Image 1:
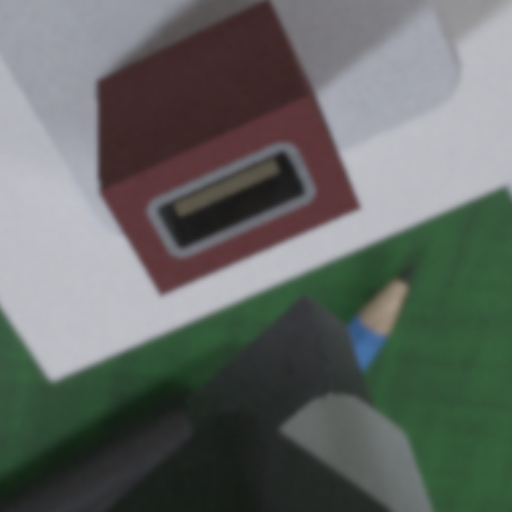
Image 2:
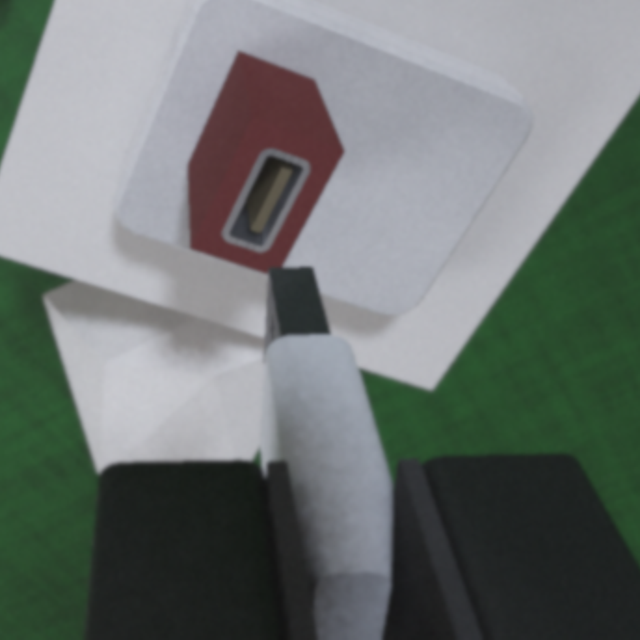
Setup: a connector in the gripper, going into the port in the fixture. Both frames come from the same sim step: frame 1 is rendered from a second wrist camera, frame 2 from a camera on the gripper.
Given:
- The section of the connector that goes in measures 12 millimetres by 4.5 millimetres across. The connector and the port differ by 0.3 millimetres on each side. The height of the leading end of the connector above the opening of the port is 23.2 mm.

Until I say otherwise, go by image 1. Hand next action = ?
Turn the connector 22° clockwise, as seen from its tail end. Then slide it straight in.
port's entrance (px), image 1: (231, 200)
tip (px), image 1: (266, 362)
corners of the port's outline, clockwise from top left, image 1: (154, 207), (285, 148), (308, 193), (179, 251)
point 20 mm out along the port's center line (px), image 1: (260, 335)
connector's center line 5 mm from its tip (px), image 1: (276, 408)
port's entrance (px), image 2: (265, 201)
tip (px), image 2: (287, 314)
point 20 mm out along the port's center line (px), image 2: (284, 295)
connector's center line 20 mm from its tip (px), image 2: (318, 466)
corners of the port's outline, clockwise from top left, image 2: (267, 153), (305, 166), (263, 247), (227, 235)
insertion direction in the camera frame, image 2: [-0.01, -0.48, 0.88]
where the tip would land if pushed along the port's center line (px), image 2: (264, 201)
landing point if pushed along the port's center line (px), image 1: (231, 201)

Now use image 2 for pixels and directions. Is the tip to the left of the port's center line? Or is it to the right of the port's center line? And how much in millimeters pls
0.0 mm

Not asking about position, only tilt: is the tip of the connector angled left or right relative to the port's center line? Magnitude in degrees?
0°
